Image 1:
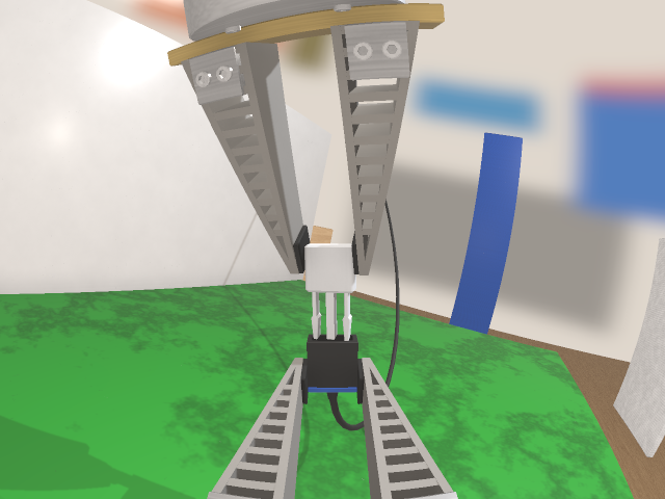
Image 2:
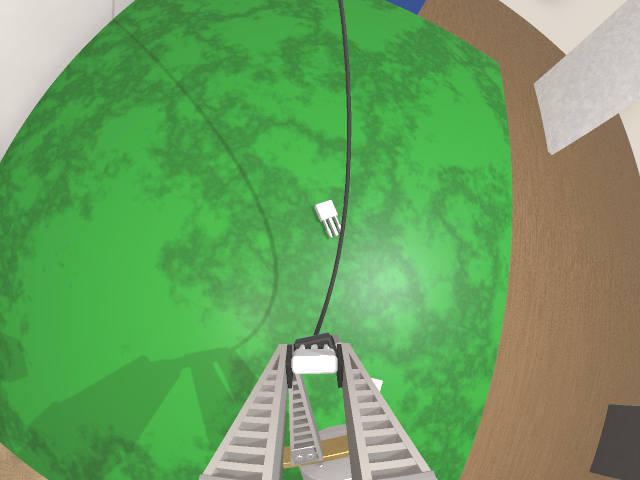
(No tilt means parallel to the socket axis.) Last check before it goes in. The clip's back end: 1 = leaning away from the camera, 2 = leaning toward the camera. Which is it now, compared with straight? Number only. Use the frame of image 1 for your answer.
2
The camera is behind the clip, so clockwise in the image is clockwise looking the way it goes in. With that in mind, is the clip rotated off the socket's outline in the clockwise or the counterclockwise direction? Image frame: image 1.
It's rotated off in the clockwise direction.
